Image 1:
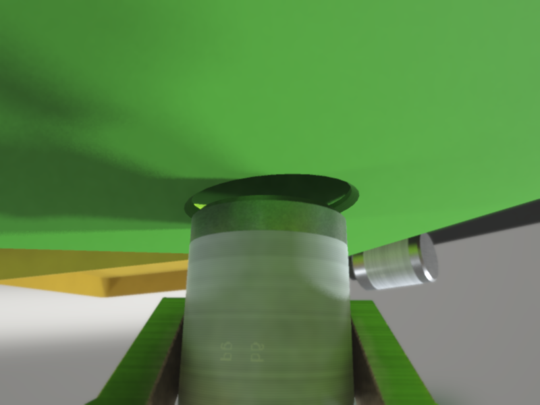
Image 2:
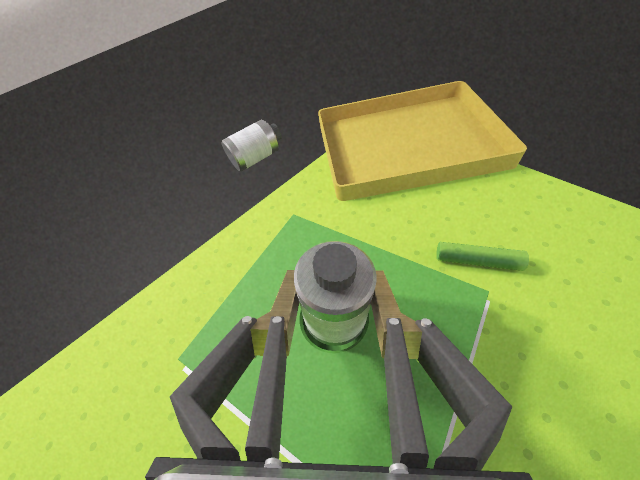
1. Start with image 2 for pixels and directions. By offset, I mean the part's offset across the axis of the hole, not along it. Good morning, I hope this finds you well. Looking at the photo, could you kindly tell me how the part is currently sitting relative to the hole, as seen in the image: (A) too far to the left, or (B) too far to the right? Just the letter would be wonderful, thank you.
B
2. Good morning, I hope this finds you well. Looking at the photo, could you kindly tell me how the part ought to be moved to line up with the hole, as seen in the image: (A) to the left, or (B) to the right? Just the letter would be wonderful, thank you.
A
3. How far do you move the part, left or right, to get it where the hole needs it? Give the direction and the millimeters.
1 mm left
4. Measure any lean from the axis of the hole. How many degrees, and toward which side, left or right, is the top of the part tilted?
5 degrees, right
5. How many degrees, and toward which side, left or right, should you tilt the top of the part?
5 degrees, left
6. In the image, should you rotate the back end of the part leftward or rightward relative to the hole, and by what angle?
Leftward, 5°
